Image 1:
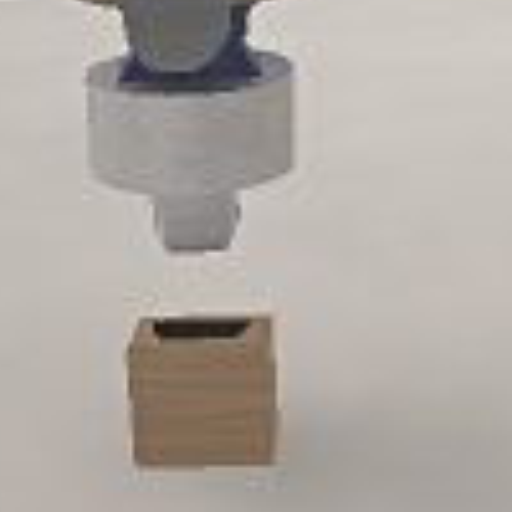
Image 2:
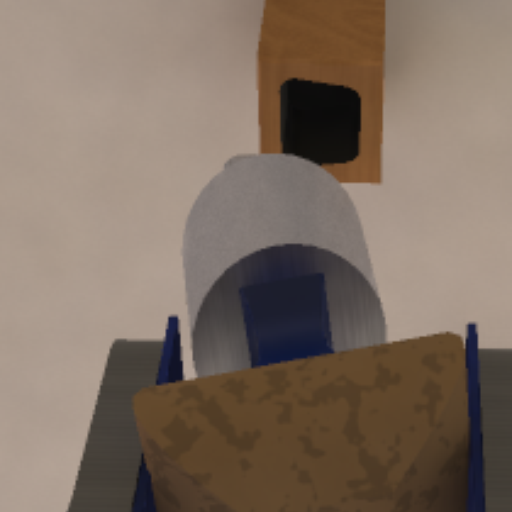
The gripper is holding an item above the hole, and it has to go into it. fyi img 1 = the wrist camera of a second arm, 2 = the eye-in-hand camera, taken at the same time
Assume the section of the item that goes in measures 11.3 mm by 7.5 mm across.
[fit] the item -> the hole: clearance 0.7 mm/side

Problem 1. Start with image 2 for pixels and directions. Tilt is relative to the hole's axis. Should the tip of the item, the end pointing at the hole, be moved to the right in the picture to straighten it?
Yes
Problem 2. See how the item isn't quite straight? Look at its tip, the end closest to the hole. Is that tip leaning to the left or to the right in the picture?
Left
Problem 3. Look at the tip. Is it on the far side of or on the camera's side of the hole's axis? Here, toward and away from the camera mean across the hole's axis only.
far side
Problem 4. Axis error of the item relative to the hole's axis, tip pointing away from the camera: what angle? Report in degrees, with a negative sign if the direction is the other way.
2
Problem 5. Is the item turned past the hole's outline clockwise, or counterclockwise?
counterclockwise
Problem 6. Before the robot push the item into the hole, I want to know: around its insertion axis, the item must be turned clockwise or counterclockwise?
Clockwise
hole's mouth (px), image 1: [200, 329]
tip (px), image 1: [197, 242]
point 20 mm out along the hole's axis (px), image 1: [192, 173]
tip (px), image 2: [262, 186]
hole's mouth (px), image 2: [320, 124]
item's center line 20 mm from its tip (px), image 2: [286, 321]
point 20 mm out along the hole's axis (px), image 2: [309, 250]
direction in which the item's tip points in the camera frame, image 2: [-0.18, -0.53, 0.83]
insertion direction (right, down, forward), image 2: [0.03, -0.55, 0.83]
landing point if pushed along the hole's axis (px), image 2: [269, 126]
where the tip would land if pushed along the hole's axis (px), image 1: [201, 317]
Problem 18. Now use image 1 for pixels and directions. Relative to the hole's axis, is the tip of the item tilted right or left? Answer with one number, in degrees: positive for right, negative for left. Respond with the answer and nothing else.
0
